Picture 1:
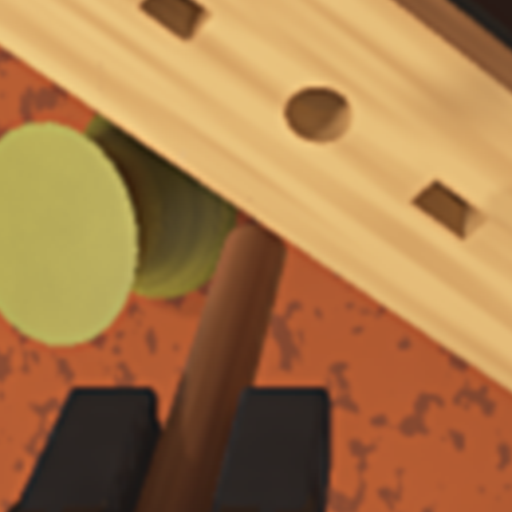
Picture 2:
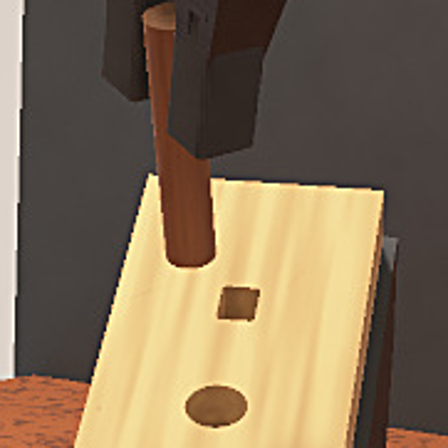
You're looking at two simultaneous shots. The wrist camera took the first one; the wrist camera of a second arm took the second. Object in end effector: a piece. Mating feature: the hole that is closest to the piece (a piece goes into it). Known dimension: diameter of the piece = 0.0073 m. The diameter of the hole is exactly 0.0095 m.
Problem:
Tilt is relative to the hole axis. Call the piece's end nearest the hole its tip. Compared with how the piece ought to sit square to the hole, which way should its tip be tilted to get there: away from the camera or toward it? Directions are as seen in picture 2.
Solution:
Away from the camera
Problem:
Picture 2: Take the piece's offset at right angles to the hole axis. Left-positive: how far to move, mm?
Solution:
-2.5 mm
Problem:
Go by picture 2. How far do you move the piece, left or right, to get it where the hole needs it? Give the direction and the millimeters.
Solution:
2.5 mm right
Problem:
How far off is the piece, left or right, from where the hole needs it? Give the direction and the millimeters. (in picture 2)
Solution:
2.5 mm left
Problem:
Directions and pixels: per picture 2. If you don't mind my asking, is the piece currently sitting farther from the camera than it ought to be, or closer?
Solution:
farther
